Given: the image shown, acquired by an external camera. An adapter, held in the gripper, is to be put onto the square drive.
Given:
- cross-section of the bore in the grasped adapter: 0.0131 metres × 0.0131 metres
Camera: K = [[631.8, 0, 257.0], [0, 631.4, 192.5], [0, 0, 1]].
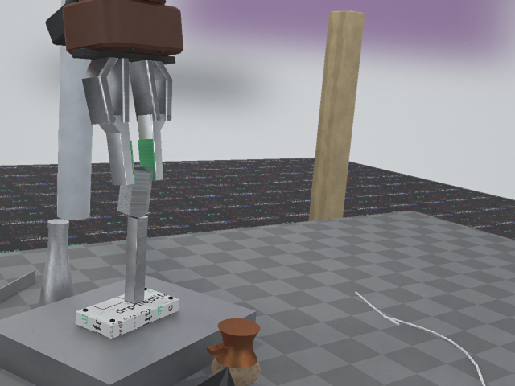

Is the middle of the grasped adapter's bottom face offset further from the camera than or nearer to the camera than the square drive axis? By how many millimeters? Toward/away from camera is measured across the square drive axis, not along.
Hard to tell from this view: probably between 3.0 mm nearer and 13.0 mm further. I'd look again from closer, or from another side.

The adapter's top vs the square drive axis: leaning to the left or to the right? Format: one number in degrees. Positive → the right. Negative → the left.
4.2

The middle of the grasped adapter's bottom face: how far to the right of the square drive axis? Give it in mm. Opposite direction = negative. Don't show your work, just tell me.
-4.4

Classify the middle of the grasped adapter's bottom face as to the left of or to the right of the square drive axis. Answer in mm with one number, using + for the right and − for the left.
-4.4

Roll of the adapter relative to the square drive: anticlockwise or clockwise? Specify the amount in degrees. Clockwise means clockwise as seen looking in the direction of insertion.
Clockwise, 28.9 deg

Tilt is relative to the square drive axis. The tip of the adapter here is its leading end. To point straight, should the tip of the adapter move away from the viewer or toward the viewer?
toward

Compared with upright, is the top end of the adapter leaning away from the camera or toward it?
toward

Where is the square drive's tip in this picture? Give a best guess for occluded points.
(137, 215)

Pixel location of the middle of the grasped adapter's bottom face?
(132, 211)

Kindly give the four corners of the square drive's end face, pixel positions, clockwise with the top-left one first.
(128, 215), (137, 213), (146, 215), (138, 217)

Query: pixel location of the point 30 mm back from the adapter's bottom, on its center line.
(137, 177)

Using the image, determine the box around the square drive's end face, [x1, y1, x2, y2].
[128, 213, 146, 217]

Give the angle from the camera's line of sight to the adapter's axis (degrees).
72.4 deg

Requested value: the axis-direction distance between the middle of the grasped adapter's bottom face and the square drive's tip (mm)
3.9 mm

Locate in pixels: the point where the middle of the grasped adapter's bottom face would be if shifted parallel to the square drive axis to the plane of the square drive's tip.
(132, 215)

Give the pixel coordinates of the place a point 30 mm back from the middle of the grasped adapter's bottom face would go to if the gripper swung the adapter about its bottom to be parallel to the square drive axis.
(134, 176)
